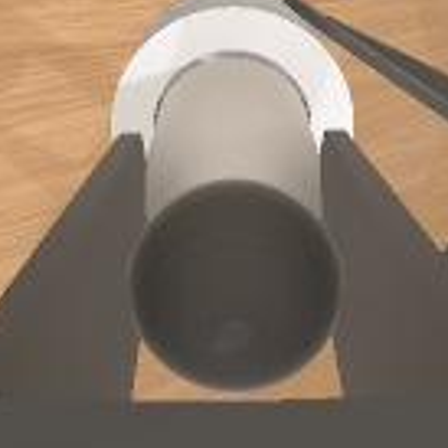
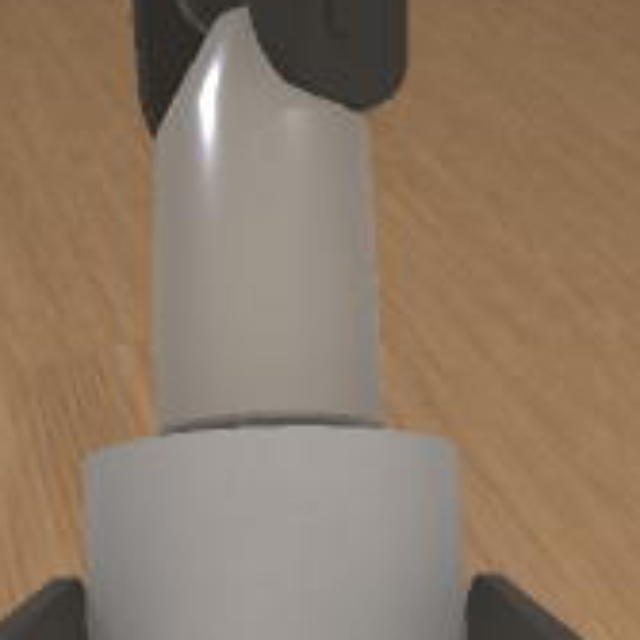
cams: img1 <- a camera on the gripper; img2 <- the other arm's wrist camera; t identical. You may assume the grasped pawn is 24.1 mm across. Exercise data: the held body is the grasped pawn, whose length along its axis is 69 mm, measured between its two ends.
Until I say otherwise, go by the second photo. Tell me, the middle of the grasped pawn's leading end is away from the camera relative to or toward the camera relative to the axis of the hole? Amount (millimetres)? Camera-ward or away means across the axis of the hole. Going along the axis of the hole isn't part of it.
0.0 mm
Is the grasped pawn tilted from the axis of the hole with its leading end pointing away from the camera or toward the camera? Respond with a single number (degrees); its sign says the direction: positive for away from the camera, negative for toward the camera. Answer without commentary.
0
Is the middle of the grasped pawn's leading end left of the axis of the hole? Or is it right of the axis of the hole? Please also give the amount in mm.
0.0 mm
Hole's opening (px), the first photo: [232, 128]
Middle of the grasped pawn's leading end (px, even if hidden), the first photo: [232, 131]
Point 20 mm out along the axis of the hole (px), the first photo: [233, 164]
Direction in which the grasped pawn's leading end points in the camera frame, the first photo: [-0.02, -0.18, 0.98]
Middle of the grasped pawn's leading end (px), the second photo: [270, 438]
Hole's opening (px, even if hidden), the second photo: [271, 461]
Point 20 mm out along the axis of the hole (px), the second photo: [266, 280]
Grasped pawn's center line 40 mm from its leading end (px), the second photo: [260, 97]
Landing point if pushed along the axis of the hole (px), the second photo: [271, 461]
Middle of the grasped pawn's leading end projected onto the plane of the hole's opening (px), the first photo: [232, 128]
